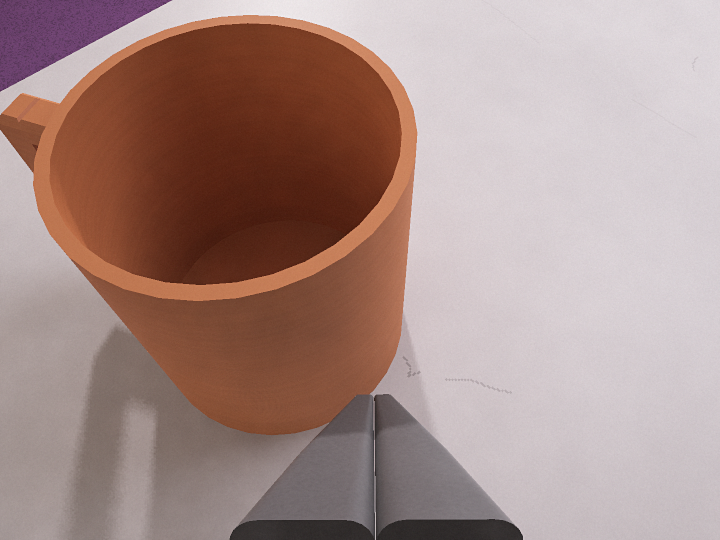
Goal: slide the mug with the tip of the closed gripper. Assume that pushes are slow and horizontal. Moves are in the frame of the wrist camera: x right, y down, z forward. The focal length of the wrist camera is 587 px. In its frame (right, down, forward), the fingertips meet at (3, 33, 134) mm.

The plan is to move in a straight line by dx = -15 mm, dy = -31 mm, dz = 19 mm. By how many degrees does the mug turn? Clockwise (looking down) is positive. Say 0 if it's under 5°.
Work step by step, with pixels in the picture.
The push goes from (373, 413) to (316, 278).
In the picture, it goes mostly up.
The center of mass is at (248, 253). Projected to the push's height, it's at (235, 216).
The push's line passes right of the center of mass.
Pushing up, right of the center of mass, turns it counterclockwise.
Answer: -7
